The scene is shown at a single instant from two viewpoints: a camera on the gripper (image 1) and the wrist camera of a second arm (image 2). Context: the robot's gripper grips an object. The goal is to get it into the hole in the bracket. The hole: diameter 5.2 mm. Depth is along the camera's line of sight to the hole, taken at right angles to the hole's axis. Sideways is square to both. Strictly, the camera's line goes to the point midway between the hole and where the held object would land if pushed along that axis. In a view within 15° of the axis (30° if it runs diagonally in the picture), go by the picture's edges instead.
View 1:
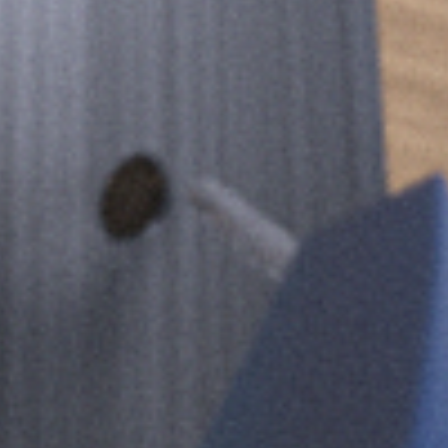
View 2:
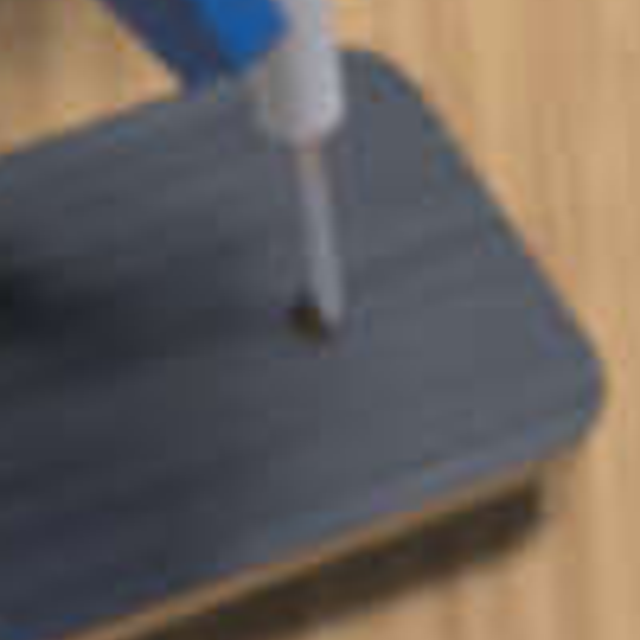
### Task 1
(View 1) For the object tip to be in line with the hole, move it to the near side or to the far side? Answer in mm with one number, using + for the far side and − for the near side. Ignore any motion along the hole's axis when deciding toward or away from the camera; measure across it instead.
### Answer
-3.0
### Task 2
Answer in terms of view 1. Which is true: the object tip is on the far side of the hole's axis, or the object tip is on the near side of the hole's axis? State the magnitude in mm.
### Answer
far side, 3.0 mm
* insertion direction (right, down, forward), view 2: [0.01, 0.47, 0.88]
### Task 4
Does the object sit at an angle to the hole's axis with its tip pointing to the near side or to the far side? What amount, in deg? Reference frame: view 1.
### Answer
far side, 5 deg
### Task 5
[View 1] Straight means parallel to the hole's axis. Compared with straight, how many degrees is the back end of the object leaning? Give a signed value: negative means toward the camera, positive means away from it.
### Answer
-5°
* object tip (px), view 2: (333, 328)
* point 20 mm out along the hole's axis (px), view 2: (326, 173)
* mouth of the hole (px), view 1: (136, 198)
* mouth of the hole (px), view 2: (314, 316)
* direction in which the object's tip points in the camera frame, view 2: [0.17, 0.54, 0.83]
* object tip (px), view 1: (188, 184)
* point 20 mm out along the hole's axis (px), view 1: (274, 230)
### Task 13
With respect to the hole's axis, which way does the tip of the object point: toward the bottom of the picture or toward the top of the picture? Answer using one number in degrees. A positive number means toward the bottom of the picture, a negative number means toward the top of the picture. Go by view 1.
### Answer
-9
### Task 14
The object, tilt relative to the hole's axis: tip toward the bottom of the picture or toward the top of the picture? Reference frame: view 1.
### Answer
up
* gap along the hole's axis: 2.0 mm
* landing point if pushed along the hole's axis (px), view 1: (176, 182)
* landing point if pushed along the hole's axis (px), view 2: (331, 341)
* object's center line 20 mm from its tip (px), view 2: (309, 172)
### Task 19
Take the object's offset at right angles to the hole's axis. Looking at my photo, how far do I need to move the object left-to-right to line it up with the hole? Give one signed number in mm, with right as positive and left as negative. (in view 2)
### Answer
-1.8 mm
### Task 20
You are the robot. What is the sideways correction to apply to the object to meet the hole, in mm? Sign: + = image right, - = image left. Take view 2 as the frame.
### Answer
-1.8 mm
